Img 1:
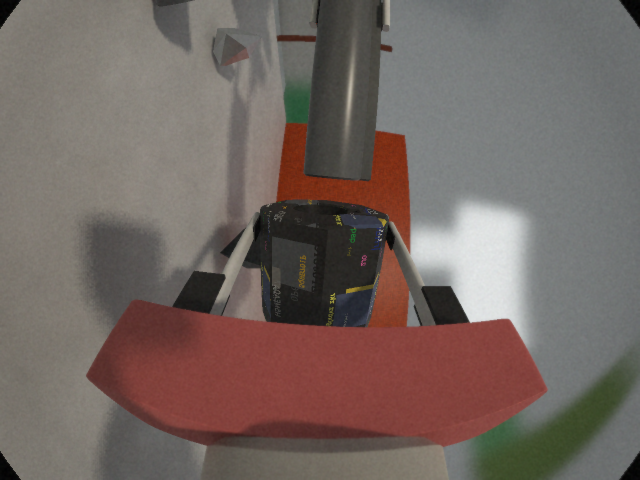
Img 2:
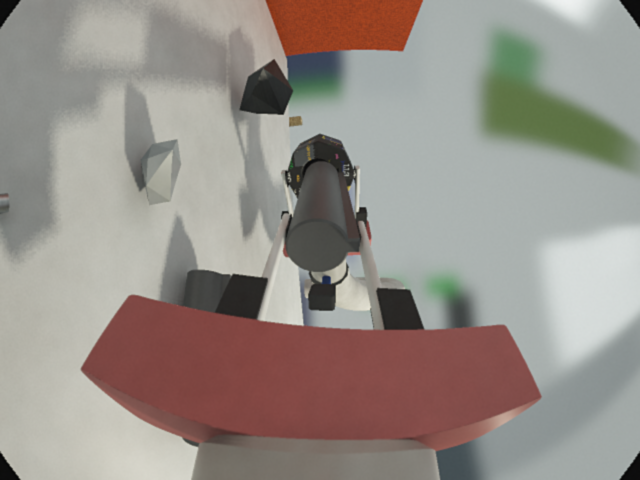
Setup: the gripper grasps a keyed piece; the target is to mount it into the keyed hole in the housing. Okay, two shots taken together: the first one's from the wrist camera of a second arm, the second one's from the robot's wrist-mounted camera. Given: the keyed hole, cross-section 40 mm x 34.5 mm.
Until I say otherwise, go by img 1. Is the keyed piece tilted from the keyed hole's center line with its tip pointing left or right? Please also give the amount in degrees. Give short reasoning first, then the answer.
Tip at (331, 177)
50 mm back along its center line: (338, 96)
If it were straight, that would be at (338, 96)
The difference has a component of 0.8 px right
At about 1.69 px/mm, that's 0.8 / 1.69 = 0.5 mm
Its back end leans asin(0.5 / 50) = 1° that way, so its tip points left
So: 1° left
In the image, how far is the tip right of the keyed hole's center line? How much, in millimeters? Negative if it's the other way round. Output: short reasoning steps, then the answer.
Tip at (331, 177), keyed hole at (321, 208)
Gap along the axis ≈ 19.0 mm
Pushed straight in, it lands at (329, 208)
Its miss has a component of 8.0 px right
Scale that way ≈ 1.64 px/mm
Offset = 8.0 / 1.64 = 4.9 mm
So: 4.9
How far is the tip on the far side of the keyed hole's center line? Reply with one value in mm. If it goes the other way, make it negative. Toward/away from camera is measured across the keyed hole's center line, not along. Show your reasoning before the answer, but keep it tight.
Img 1: tip at (331, 177), keyed hole at (321, 208)
Img 2: tip at (321, 177), keyed hole at (317, 173)
Let g be the gap along the axis, d the offset away from img 1's camera, and s the offset to the right in img 1
s ≈ 4.8 mm
In img 1 it looks 18.9 mm out along the axis: 0.98 g + 0.18 d = 18.9
In img 2 it looks 3.1 mm out along the axis: 0.28 g - 0.95 d - 0.17 s = 3.1
Solving: g = 19.0 mm, d = 1.5 mm
So: 1.5
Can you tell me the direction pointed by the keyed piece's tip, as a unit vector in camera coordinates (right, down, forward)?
[-0.08, 0.95, 0.31]
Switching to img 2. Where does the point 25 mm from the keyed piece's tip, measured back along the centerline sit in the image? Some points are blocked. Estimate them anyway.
(321, 184)
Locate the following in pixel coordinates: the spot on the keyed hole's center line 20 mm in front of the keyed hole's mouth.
(316, 178)
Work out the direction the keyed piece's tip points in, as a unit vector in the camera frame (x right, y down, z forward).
[0.02, -0.52, 0.85]
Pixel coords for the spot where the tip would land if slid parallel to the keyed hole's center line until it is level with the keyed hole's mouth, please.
(322, 172)
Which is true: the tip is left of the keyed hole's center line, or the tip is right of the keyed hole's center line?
right
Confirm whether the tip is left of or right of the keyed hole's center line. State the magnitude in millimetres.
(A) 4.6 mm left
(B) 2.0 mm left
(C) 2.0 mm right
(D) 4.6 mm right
D
